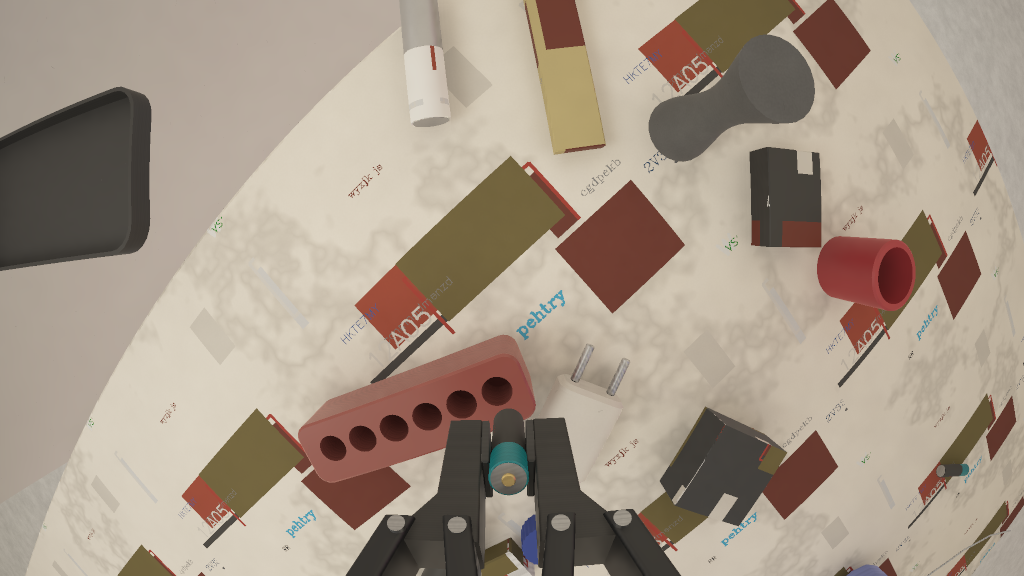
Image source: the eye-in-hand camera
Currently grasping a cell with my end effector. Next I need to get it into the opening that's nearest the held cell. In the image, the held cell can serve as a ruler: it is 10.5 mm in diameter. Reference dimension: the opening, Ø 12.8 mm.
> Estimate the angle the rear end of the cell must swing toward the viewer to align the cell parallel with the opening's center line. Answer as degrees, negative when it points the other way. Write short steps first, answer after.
Tip at [508, 422]
30 mm back along its center line: [508, 457]
If it were straight, that would be at [510, 462]
The difference has a component of 5.5 px toward the viewer
At about 3.0 px/mm, that's 5.5 / 3.0 = 1.8 mm
Its rear end leans asin(1.8 / 30) = 3° that way, so its tip points away from the viewer
Answer: -3
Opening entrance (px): [497, 391]
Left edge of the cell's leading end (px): [494, 422]
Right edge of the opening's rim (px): [512, 391]
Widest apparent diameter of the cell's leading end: 29 px
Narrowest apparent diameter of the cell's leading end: 27 px
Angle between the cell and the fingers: 33 degrees
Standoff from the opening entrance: 30.7 mm
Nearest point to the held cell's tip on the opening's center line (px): [496, 421]
